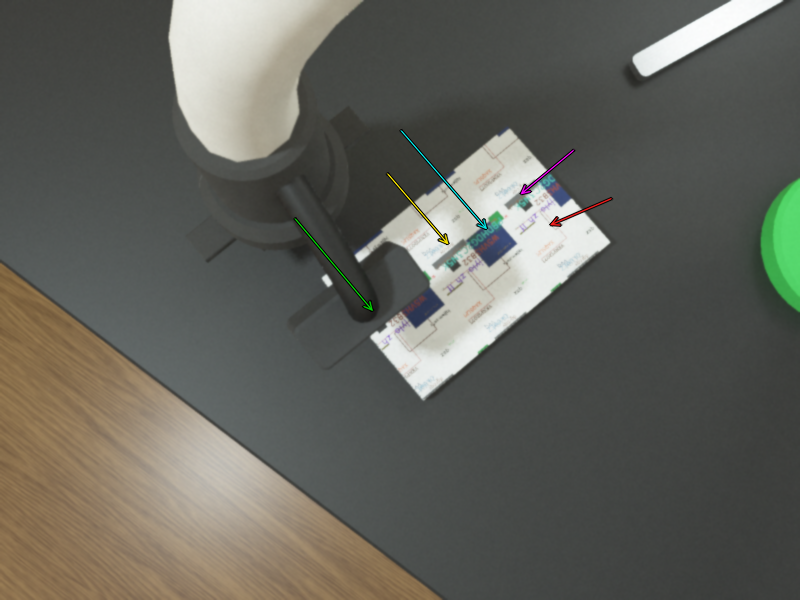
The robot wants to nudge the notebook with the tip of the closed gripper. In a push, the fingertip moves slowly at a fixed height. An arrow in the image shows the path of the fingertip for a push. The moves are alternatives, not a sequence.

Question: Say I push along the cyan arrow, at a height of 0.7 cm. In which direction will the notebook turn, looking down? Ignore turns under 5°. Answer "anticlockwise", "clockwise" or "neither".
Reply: clockwise

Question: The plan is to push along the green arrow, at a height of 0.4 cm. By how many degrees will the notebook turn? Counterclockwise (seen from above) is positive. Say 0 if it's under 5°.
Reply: 21
